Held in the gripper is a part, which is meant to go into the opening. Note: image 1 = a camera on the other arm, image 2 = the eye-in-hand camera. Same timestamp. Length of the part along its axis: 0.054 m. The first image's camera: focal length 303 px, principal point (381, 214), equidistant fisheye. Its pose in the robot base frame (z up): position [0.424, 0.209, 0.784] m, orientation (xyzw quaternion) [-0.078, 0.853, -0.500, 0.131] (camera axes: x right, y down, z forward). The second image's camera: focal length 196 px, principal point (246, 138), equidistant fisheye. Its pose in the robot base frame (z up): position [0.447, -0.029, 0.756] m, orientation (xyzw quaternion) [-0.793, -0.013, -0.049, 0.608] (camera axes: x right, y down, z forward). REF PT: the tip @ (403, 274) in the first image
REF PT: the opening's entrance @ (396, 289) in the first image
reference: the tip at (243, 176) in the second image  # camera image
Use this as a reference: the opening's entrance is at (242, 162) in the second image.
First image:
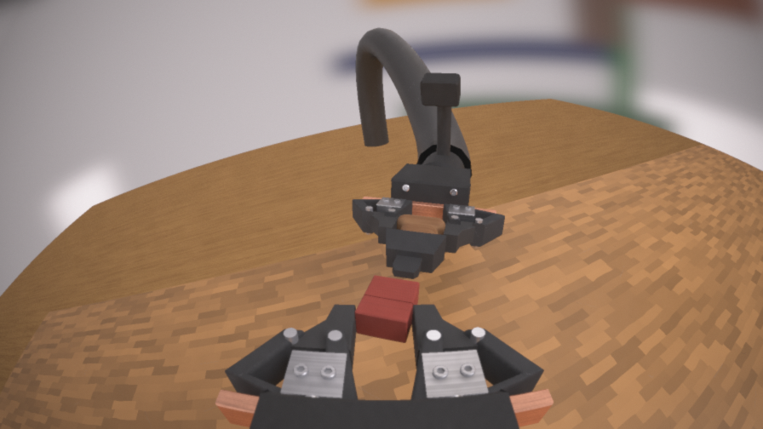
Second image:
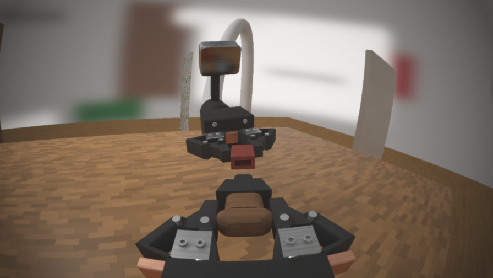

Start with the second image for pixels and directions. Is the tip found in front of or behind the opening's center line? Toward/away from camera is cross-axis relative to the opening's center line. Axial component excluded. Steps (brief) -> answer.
The second image: tip at (243, 176), opening at (242, 162)
The first image: tip at (403, 274), opening at (396, 289)
Let g be the gap along the axis, d the offset away from the second image's camera, and s the offset to the right in the second image
s ≈ 0.0 mm
In the second image it looks 10.1 mm out along the axis: 0.47 g + 0.88 d = 10.1
In the first image it looks 8.1 mm out along the axis: 0.65 g - 0.73 d - 0.21 s = 8.1
Solving: g = 15.8 mm, d = 3.0 mm
Answer: behind

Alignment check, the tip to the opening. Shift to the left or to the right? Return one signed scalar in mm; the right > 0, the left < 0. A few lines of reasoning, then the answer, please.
Tip at (243, 176), opening at (242, 162)
Gap along the axis ≈ 15.8 mm
Pushed straight in, it lands at (243, 166)
Its miss has a component of 0.0 px to the left
Scale that way ≈ 1.23 px/mm
Offset = 0.0 / 1.23 = 0.0 mm
Answer: 0.0
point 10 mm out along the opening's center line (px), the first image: (401, 276)
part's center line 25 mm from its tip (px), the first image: (413, 248)
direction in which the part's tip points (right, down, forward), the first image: [-0.28, 0.40, -0.87]
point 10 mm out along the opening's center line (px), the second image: (243, 169)
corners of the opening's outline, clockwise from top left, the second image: (234, 160), (251, 159), (251, 165), (234, 166)
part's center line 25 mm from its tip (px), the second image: (243, 196)
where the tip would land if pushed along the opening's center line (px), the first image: (395, 295)
